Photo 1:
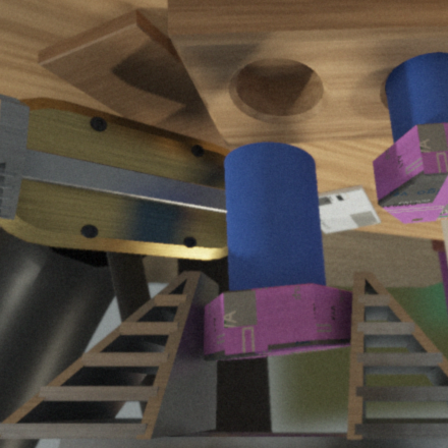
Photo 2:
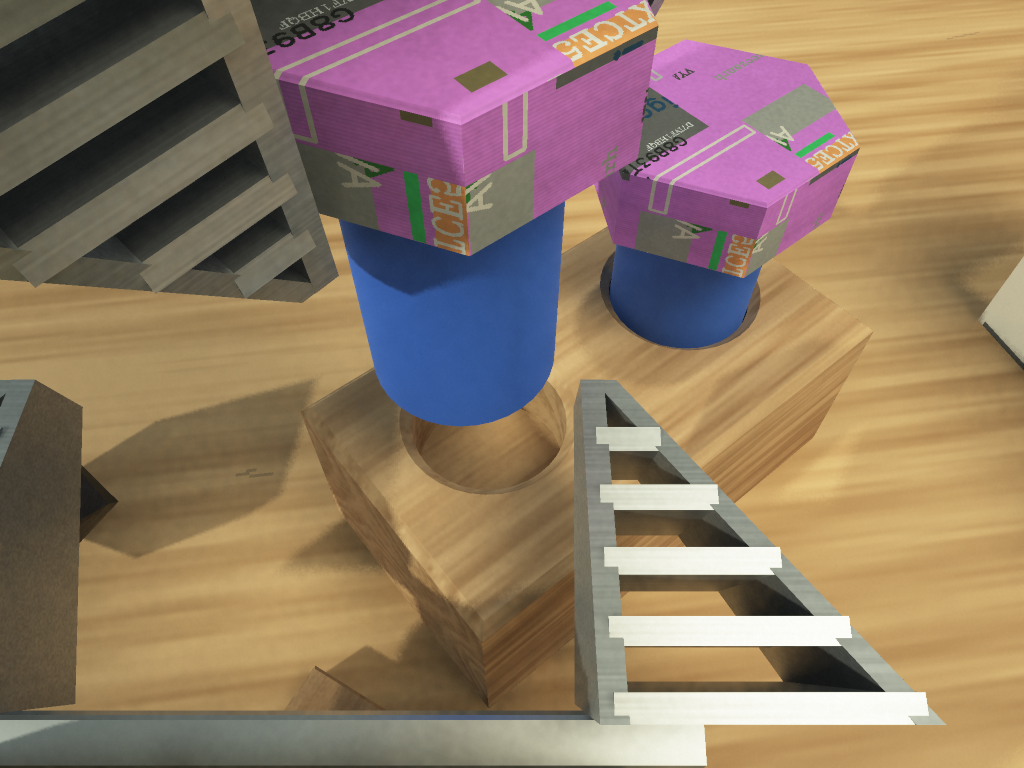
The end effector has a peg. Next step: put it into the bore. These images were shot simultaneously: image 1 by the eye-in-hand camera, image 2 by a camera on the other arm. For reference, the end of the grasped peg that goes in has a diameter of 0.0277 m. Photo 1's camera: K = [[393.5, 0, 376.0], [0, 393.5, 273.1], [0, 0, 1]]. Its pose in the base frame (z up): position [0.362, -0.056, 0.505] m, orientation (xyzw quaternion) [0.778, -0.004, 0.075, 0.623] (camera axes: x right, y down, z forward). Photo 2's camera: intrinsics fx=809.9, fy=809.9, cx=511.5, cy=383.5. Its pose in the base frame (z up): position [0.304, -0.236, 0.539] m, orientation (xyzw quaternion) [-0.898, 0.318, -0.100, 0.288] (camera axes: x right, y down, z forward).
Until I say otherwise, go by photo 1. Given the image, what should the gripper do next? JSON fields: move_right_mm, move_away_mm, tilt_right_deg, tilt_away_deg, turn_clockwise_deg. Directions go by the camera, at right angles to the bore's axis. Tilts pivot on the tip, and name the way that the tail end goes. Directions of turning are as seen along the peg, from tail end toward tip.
{"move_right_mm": 4.7, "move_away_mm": -1.7, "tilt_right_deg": 0, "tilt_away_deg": -1, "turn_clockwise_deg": 0}
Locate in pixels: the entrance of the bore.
(281,95)
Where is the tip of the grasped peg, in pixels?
(271,165)
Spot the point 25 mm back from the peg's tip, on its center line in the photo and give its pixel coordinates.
(276,241)
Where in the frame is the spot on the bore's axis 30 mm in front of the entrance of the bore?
(287,179)
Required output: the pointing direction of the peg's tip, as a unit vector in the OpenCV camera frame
[-0.11, -0.97, 0.20]
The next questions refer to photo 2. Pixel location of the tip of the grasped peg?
(464,349)
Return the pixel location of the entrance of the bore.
(488,414)
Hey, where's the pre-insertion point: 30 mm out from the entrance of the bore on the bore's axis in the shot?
(483,305)
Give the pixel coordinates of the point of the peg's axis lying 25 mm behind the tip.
(454,231)
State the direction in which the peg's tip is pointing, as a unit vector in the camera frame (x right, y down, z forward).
[0.00, 0.57, 0.82]
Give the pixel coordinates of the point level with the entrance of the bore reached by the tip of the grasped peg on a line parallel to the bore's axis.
(471,433)
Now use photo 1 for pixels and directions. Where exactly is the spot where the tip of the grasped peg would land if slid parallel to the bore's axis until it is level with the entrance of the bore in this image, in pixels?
(266,98)
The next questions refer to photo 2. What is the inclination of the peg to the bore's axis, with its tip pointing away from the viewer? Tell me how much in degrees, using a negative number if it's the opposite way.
1
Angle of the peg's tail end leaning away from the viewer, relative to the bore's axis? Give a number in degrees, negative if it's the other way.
-1
